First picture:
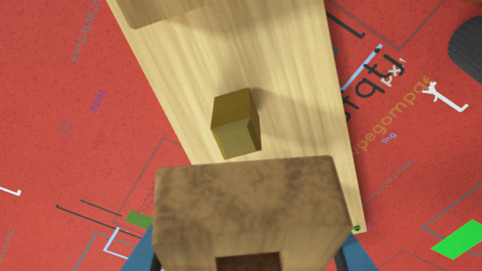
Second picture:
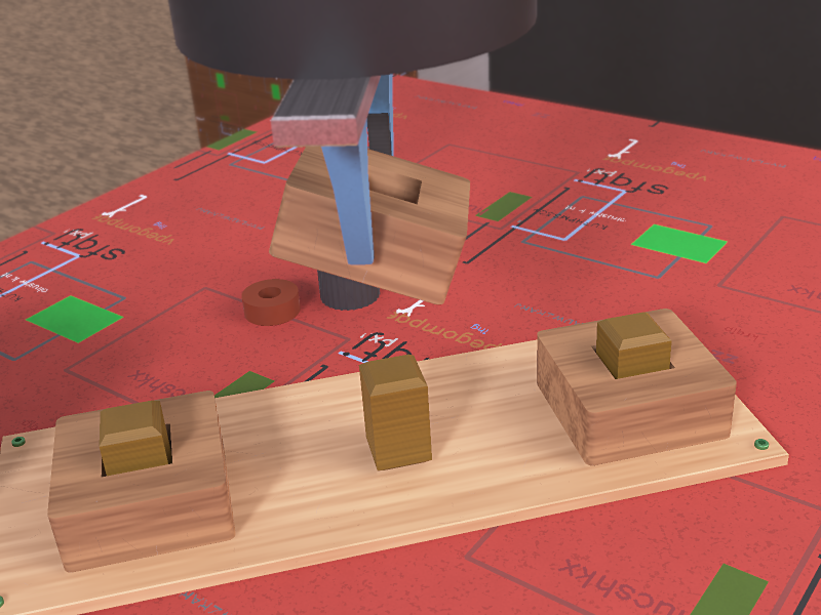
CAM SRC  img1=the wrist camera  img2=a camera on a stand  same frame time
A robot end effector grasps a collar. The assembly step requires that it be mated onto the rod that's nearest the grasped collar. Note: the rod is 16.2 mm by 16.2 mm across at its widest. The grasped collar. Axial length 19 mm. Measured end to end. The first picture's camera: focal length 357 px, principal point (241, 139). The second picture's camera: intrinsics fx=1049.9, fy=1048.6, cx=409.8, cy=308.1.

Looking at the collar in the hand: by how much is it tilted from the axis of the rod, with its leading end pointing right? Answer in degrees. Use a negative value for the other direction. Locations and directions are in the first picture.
-5.7
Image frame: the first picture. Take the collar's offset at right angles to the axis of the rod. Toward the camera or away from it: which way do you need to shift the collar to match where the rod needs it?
Away
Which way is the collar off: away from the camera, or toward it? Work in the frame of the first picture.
toward
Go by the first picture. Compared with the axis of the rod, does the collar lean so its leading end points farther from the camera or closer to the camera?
closer
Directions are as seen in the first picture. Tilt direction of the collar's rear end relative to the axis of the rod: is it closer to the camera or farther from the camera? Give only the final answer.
farther
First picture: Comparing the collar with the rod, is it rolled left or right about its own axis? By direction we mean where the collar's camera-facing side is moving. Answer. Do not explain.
right
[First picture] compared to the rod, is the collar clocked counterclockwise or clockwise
clockwise
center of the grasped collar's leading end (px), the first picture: (244, 201)
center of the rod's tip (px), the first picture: (236, 142)
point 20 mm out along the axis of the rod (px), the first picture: (235, 176)
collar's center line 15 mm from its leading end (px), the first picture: (249, 250)
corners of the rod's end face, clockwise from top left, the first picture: (216, 134), (246, 126), (255, 150), (227, 158)
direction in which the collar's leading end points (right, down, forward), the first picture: [-0.10, -0.80, 0.59]
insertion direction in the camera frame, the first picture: [0.00, -0.57, 0.82]
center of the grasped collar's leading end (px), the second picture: (365, 247)
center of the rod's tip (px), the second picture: (392, 369)
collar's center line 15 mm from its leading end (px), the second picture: (380, 195)
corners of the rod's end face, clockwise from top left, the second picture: (366, 361), (408, 354), (418, 377), (375, 385)
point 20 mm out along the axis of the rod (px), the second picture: (387, 307)
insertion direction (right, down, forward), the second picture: [0.06, 0.86, 0.51]
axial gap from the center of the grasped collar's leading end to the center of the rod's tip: 37.0 mm
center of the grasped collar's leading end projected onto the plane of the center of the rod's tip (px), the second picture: (376, 364)
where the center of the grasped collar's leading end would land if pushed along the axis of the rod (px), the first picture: (243, 132)
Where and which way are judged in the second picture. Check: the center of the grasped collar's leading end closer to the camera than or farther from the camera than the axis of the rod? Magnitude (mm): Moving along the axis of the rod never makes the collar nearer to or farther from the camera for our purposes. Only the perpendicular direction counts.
farther, 3.4 mm
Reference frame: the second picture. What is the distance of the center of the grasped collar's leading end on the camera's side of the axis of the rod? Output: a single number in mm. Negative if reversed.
-3.4
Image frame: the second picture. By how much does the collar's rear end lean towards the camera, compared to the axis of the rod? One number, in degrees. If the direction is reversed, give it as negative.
-2.8
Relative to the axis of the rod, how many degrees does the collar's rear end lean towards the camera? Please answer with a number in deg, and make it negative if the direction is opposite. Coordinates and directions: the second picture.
-2.8
